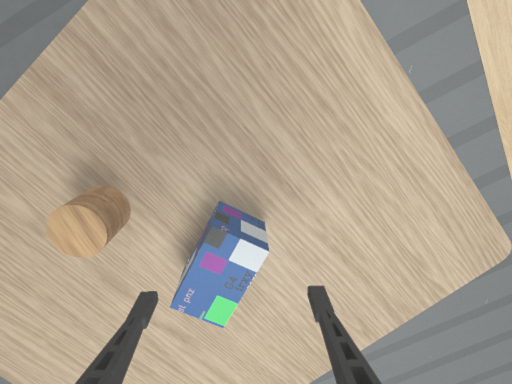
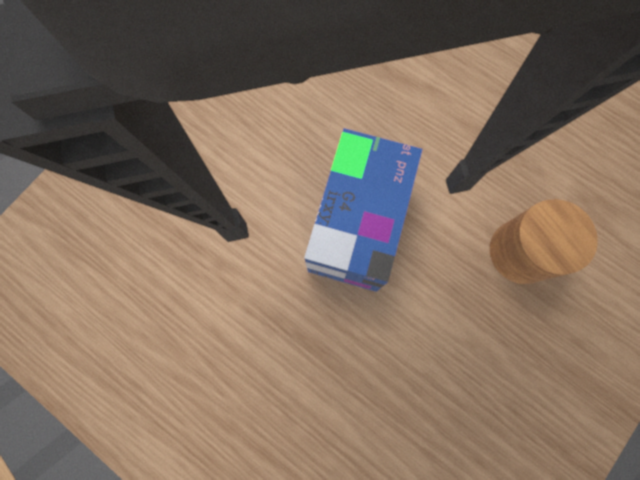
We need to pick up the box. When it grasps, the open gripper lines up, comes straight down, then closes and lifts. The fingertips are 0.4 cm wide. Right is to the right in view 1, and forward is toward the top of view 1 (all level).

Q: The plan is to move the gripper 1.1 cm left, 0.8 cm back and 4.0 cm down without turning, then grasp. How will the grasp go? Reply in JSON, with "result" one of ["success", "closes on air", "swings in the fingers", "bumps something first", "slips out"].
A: {"result": "success"}

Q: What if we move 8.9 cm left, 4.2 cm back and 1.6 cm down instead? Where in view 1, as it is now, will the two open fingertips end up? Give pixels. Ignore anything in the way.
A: (32, 337) and (162, 332)
